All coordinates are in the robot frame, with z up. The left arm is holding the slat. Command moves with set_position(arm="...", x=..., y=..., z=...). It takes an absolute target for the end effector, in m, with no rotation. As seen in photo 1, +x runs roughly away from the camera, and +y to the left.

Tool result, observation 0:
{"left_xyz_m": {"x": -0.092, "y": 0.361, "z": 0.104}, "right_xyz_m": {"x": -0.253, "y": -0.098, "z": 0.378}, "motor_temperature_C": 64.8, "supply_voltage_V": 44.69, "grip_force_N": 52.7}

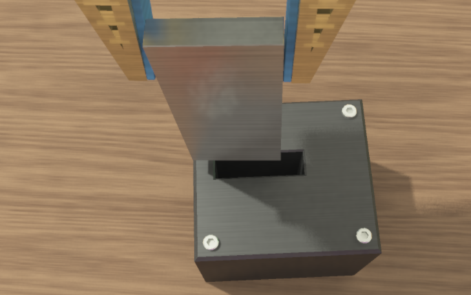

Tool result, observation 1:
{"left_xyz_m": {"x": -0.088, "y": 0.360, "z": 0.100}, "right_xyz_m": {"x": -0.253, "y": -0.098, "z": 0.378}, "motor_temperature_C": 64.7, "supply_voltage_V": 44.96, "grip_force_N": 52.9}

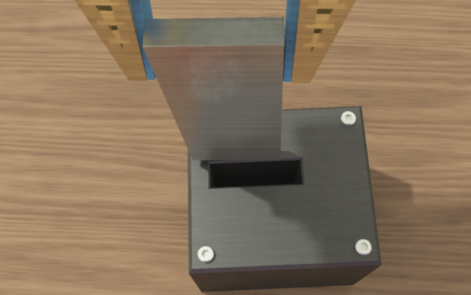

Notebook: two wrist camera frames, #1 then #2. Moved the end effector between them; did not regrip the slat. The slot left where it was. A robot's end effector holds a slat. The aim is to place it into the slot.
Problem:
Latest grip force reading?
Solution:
52.9 N
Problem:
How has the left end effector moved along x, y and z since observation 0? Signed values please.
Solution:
{"x": 0.004, "y": -0.001, "z": -0.004}
